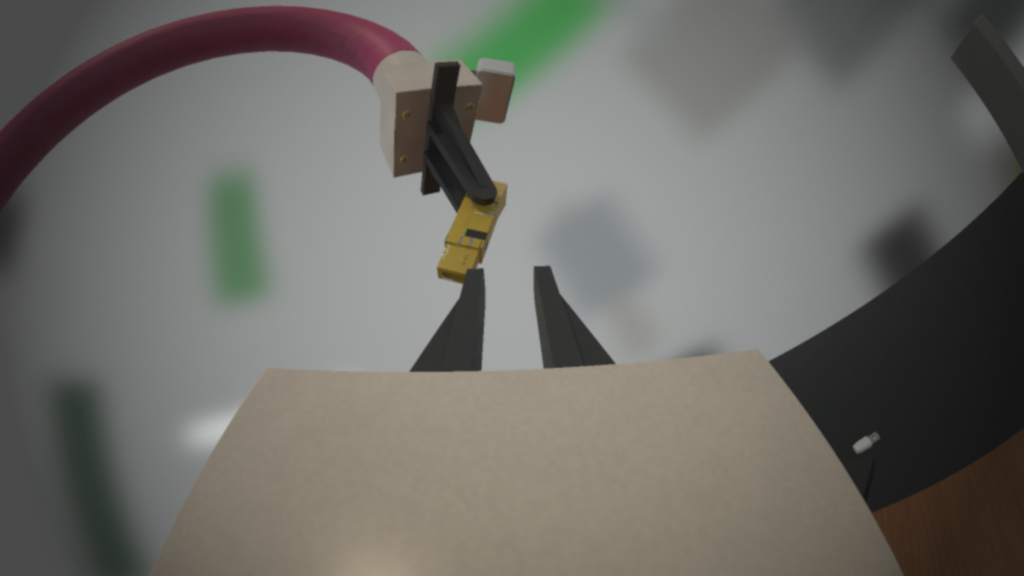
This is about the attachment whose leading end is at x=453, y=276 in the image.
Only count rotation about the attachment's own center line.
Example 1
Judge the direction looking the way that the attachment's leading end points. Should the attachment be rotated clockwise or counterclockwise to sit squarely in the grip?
counterclockwise
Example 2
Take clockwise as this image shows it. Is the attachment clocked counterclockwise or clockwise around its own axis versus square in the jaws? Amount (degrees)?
counterclockwise, 10°
